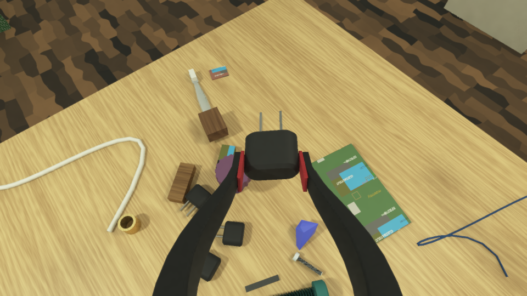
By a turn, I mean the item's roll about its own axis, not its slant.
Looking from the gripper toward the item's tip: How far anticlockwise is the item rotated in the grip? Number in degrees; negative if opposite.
6.9

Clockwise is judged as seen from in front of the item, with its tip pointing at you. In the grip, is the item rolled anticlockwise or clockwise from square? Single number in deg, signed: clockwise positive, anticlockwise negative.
6.9
